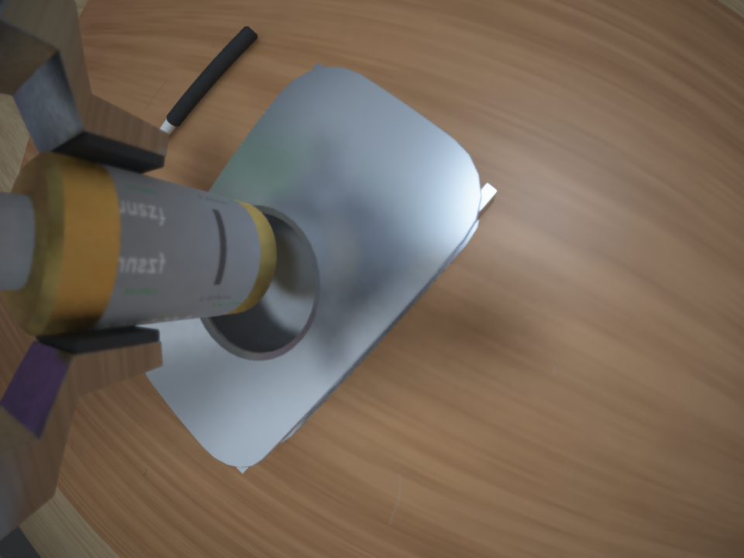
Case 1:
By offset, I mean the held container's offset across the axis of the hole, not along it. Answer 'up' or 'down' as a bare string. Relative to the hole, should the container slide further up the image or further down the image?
down
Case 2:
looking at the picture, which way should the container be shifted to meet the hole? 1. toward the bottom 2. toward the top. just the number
1
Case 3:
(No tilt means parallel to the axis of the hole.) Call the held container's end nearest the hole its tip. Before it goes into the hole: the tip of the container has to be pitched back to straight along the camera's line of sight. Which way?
Away from the lens
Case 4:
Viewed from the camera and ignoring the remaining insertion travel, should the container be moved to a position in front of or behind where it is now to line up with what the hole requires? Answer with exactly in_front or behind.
in_front
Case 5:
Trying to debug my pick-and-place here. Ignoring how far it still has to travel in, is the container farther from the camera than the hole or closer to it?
Farther
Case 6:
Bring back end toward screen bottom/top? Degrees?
Toward screen bottom, 2.2°
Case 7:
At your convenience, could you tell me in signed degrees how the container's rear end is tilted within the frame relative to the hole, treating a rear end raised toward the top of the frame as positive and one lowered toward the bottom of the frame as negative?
+2.2°
